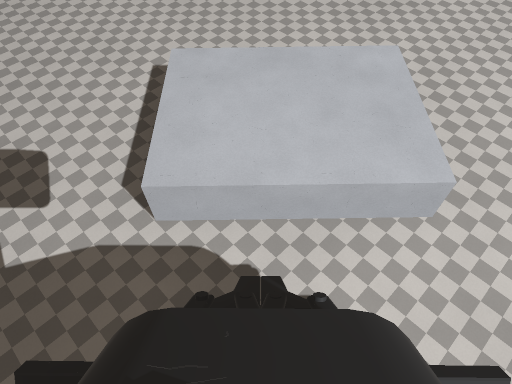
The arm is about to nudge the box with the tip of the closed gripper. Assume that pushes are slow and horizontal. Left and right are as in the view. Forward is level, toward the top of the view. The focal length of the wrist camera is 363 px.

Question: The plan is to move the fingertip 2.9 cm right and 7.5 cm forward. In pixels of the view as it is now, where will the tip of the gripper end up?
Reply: (312, 159)

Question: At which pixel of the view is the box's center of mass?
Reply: (288, 124)

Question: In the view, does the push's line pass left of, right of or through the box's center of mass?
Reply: Right of it

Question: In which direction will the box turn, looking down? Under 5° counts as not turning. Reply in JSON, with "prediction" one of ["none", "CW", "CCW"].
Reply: {"prediction": "CCW"}

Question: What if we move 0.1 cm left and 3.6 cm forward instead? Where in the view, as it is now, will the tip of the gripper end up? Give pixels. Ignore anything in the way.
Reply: (258, 222)

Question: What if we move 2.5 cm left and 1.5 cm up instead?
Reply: (194, 282)

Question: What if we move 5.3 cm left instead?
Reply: (134, 296)

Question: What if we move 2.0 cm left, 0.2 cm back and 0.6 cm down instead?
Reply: (214, 305)

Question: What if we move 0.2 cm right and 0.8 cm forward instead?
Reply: (265, 277)

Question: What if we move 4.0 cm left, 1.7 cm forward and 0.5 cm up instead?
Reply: (167, 254)
